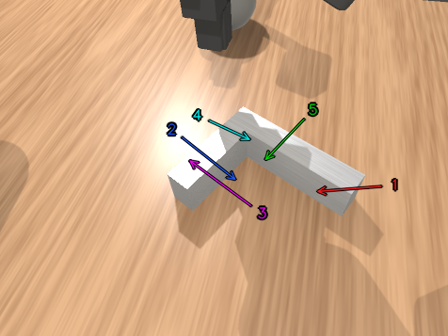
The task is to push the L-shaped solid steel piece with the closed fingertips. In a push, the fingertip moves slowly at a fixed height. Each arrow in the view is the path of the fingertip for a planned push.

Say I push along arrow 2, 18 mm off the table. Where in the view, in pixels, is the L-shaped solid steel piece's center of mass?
(259, 160)

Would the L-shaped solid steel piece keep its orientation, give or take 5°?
No.
